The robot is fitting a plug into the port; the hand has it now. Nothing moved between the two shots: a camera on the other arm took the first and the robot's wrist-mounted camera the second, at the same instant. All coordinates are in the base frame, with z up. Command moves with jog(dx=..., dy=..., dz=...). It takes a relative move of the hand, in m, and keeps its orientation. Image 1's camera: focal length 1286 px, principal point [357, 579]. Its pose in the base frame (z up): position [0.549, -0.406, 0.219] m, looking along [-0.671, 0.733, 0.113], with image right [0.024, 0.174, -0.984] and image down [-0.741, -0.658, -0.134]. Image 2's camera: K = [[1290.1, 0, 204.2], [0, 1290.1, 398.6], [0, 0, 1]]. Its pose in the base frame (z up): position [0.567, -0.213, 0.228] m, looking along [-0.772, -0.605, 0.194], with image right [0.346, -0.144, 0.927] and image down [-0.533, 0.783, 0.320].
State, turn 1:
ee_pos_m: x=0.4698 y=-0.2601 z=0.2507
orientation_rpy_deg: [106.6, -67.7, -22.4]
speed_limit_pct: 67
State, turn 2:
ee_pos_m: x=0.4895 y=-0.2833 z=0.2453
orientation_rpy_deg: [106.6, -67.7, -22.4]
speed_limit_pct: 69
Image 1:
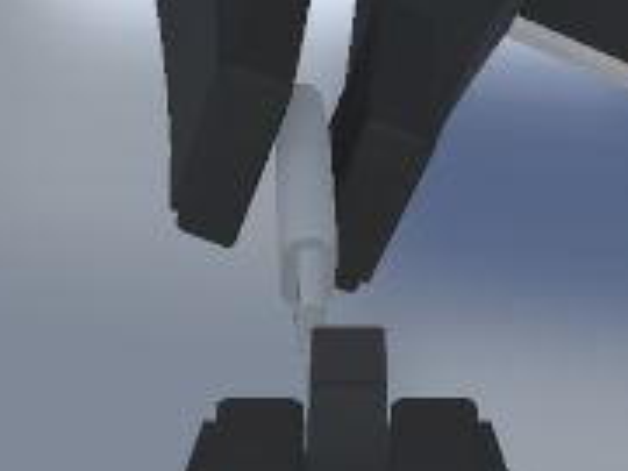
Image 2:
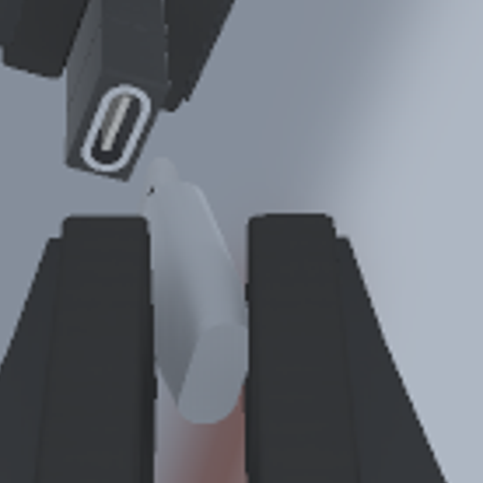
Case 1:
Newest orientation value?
[106.6, -67.7, -22.4]
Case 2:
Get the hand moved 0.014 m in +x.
jog(dx=0.0140, dy=0.0000, dz=0.0000)
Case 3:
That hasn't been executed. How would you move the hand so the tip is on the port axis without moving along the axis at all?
jog(dx=0.0005, dy=0.0006, dz=-0.0036)
